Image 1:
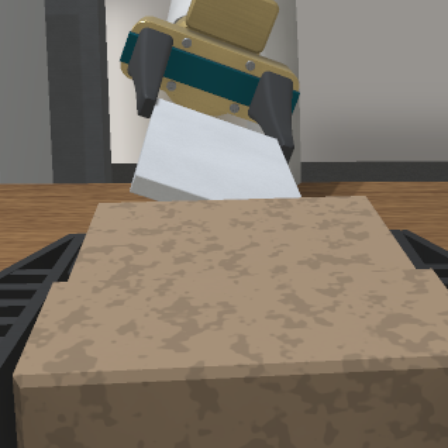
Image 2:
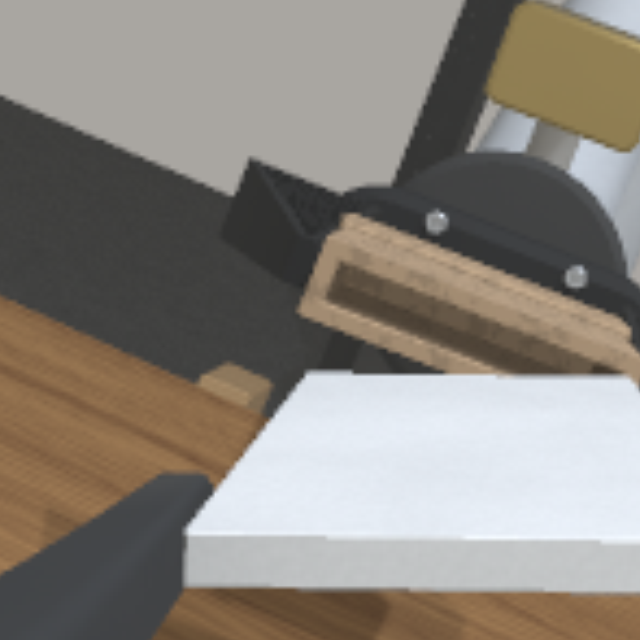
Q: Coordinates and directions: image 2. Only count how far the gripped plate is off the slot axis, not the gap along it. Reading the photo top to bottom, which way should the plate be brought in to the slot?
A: Toward the top
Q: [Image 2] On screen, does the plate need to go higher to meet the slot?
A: Yes
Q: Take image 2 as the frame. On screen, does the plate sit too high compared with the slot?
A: No
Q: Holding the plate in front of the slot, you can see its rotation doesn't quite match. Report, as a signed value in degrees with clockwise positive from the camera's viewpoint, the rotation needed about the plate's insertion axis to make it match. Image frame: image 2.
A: +20.7 degrees
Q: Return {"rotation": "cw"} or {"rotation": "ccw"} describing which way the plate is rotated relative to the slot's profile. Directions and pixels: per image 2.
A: {"rotation": "ccw"}
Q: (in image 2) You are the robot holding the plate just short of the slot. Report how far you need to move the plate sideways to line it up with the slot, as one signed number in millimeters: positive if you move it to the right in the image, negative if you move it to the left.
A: +0.8 mm
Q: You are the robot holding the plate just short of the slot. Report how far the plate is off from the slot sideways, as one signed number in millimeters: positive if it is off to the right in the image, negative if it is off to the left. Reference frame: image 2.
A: -0.8 mm
